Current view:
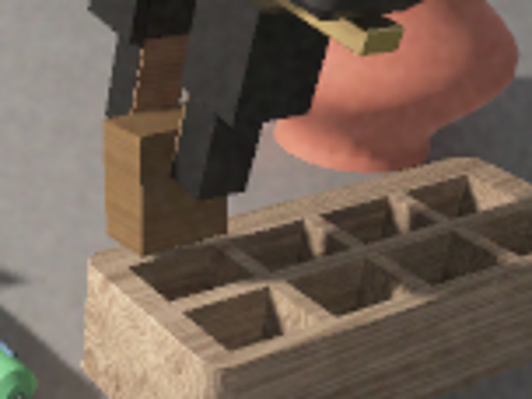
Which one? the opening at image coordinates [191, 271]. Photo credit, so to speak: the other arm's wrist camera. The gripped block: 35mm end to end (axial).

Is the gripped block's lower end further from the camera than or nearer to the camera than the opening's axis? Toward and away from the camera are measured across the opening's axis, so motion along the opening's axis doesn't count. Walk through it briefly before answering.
Leading end at (166, 234), opening at (191, 271)
Gap along the axis ≈ 8.4 mm
Pushed straight in, it lands at (163, 259)
Its miss has a component of 9.4 px further from the camera
Scale that way ≈ 1.72 px/mm
Offset = 9.4 / 1.72 = 5.5 mm
Answer: further
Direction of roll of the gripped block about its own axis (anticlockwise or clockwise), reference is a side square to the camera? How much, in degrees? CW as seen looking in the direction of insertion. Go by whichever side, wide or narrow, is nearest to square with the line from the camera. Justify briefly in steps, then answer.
Across its leading end, its midline runs from (124, 246) to (206, 223)
Square to the camera, that would run from (116, 235) to (215, 233)
So it's rolled about 33° anticlockwise
Answer: anticlockwise, 33°
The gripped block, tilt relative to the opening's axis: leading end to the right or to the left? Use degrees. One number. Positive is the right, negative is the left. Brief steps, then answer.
Leading end at (166, 234)
30 mm back along its center line: (165, 135)
If it were straight, that would be at (175, 139)
The difference has a component of 10.9 px to the left
At about 3.65 px/mm, that's 10.9 / 3.65 = 3.0 mm
Its upper end leans asin(3.0 / 30) = 6° that way, so its leading end points to the right
Answer: 6
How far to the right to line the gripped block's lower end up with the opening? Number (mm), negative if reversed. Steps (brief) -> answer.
Leading end at (166, 234), opening at (191, 271)
Gap along the axis ≈ 8.4 mm
Pushed straight in, it lands at (163, 259)
Its miss has a component of 29.0 px to the left
Scale that way ≈ 3.47 px/mm
Offset = 29.0 / 3.47 = 8.4 mm
Answer: 8.4
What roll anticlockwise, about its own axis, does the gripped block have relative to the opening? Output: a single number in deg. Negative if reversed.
-2
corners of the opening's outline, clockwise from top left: (126, 267), (211, 243), (257, 276), (169, 302)
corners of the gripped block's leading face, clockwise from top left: (106, 235), (187, 213), (226, 234), (142, 257)
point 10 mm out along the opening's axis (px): (195, 241)
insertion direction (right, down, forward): [-0.01, 0.85, 0.52]
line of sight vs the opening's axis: 60°
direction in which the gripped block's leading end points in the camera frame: [0.07, 0.90, 0.43]
